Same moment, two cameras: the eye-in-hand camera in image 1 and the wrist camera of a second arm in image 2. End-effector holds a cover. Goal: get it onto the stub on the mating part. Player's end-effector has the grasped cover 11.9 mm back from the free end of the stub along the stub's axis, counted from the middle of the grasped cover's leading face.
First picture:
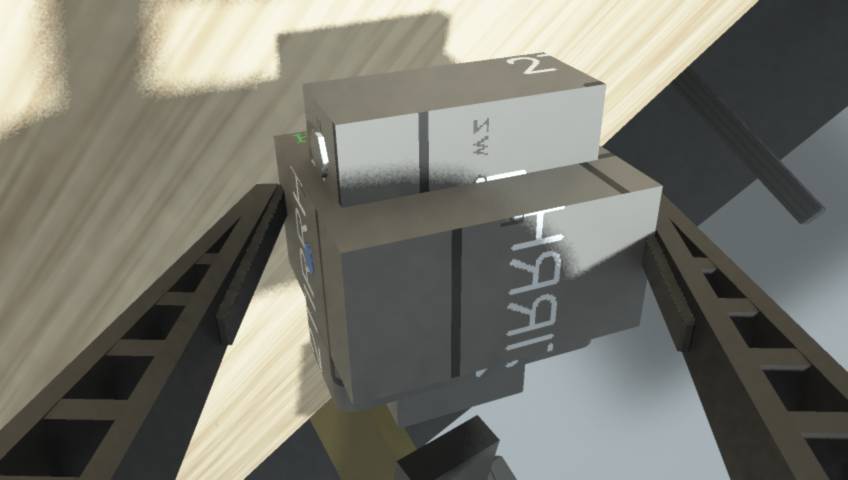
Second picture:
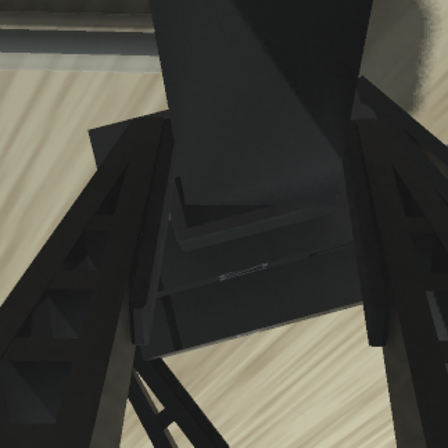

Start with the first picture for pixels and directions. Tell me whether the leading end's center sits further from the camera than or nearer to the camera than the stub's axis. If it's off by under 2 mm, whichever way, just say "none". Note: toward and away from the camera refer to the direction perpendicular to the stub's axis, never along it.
Further

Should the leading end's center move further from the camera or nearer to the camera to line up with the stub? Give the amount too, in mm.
Nearer, 4.1 mm

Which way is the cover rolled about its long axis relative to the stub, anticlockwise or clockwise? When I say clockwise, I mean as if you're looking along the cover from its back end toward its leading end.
Clockwise

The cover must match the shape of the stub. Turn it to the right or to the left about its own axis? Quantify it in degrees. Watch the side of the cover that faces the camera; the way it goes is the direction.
Right, 15°

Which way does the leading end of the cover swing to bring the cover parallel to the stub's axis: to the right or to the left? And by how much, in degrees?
Left, 9°

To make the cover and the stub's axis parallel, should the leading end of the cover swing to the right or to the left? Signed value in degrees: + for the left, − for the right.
9

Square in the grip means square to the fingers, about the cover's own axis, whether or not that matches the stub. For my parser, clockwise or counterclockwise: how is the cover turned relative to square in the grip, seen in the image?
counterclockwise

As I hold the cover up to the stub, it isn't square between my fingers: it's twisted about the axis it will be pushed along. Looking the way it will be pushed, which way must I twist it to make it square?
Clockwise

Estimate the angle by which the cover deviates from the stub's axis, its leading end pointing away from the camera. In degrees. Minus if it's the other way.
-9

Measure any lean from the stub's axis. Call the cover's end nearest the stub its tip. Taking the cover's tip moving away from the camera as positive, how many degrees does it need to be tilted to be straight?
9°

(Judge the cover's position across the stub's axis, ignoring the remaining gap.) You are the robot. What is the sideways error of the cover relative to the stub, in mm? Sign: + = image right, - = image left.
-2.3 mm
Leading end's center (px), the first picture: (450, 390)
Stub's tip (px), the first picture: (449, 450)
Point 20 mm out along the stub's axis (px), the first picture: (466, 382)
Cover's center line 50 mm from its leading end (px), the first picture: (452, 125)
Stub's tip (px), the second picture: (259, 181)
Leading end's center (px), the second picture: (248, 185)
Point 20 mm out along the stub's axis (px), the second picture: (259, 233)
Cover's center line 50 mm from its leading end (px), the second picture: (249, 229)
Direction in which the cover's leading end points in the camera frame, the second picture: [0.00, -0.18, -0.98]
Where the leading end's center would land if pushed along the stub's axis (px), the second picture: (247, 150)
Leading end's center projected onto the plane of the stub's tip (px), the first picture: (441, 428)

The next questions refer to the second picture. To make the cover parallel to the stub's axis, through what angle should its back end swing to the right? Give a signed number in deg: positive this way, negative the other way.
0

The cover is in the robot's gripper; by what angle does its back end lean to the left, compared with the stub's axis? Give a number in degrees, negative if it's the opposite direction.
0
